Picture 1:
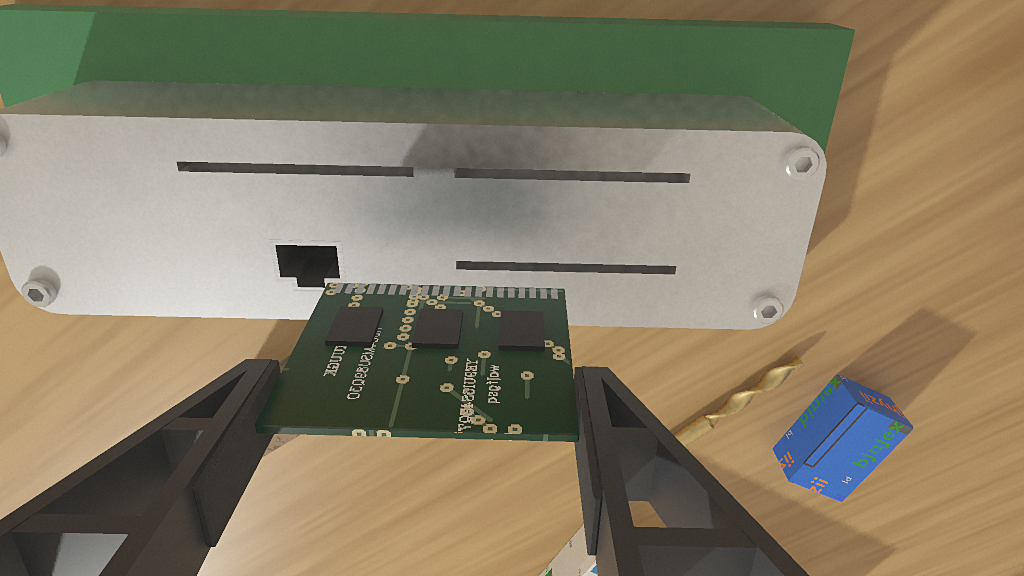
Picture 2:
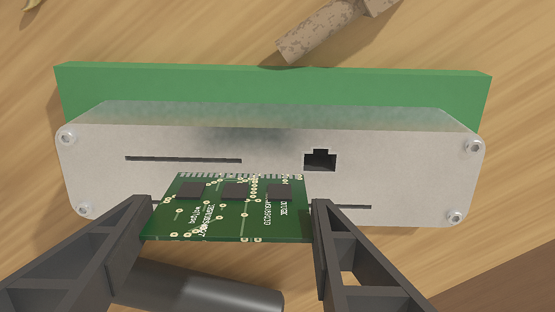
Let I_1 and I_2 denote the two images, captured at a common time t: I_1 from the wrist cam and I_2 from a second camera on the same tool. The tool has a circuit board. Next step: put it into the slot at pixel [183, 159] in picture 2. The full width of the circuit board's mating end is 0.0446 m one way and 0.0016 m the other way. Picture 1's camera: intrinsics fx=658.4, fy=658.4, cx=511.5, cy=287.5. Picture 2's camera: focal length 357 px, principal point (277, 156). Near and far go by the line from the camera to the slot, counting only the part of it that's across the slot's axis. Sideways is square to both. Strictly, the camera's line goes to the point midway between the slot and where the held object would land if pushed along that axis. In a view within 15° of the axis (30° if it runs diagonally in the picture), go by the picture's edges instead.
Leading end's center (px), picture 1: (446, 288)
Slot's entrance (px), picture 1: (566, 267)
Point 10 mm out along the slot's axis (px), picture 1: (569, 290)
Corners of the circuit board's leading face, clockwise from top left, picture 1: (329, 281), (562, 287), (562, 295), (330, 289)
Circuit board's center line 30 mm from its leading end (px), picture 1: (425, 390)
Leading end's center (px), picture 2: (241, 175)
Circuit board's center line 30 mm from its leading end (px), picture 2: (231, 219)
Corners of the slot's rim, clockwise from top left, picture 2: (124, 156), (241, 158), (241, 163), (125, 160)
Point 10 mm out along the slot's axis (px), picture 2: (176, 171)
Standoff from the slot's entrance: 11.1 mm
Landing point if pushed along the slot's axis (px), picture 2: (243, 161)
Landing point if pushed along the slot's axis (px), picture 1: (451, 263)
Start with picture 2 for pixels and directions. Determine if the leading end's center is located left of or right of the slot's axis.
Right
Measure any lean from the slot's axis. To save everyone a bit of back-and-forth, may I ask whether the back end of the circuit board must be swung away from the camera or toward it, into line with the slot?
Away
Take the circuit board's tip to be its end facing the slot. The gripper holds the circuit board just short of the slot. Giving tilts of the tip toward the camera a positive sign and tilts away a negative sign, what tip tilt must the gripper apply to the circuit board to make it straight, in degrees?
+3°
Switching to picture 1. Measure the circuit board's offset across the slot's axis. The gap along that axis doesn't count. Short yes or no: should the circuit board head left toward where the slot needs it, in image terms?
No
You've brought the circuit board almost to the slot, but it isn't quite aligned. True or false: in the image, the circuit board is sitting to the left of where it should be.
True
